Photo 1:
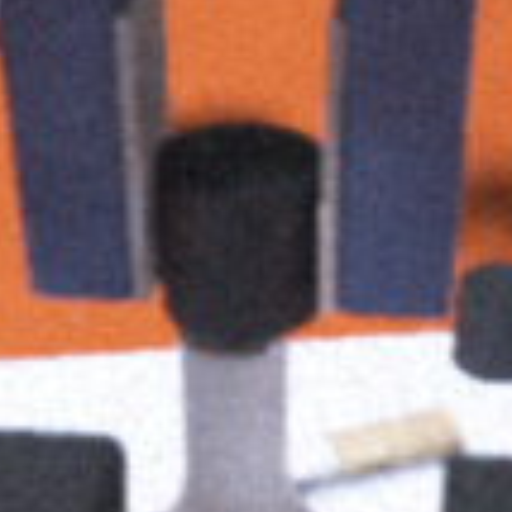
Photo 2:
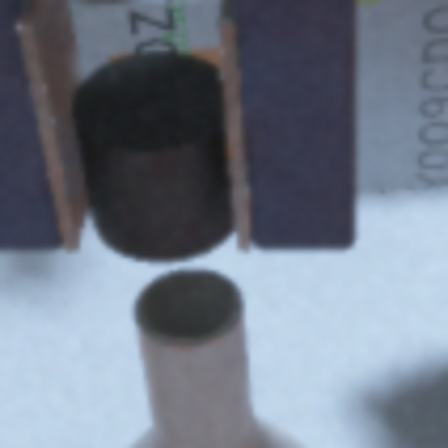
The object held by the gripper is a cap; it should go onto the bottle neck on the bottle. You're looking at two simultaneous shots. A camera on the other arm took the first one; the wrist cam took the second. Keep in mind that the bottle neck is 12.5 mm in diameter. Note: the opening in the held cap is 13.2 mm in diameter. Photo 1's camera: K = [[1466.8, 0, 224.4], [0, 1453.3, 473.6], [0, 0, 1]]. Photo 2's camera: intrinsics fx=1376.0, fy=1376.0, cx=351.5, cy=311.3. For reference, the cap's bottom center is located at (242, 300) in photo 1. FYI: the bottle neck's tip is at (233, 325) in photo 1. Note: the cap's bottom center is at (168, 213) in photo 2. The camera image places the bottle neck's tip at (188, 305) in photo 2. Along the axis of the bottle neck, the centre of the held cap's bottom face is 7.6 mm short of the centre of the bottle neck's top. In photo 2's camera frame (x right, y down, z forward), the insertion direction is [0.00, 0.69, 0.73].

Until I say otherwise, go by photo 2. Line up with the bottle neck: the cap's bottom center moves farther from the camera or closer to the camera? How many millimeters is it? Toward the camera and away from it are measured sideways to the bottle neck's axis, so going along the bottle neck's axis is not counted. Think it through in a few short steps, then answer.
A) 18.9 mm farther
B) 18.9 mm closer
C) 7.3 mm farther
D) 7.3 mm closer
Photo 2: bottom at (168, 213), bottle neck at (188, 305)
Photo 1: bottom at (242, 300), bottle neck at (233, 325)
Let g be the gap along the axis, d the offset away from photo 2's camera, and s the offset to the right in photo 2
s ≈ -0.9 mm
In photo 2 it looks 10.5 mm out along the axis: 0.69 g + 0.72 d = 10.5
In photo 1 it looks 2.5 mm out along the axis: 0.84 g - 0.54 d - 0.01 s = 2.5
Solving: g = 7.6 mm, d = 7.3 mm
Answer: D
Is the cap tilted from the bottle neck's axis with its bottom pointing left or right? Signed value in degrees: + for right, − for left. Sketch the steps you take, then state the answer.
Bottom at (168, 213)
10 mm back along its center line: (159, 143)
If it were straight, that would be at (159, 143)
The difference has a component of 0.0 px left
At about 9.45 px/mm, that's 0.0 / 9.45 = 0.0 mm
Its top leans asin(0.0 / 10) = 0° that way
Answer: 0
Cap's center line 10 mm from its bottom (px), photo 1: (241, 213)
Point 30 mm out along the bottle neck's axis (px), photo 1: (227, 64)
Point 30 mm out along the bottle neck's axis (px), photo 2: (161, 91)
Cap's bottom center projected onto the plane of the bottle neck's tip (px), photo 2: (174, 261)
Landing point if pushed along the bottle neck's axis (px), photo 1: (244, 362)
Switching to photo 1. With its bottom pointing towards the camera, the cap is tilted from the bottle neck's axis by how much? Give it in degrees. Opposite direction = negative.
0
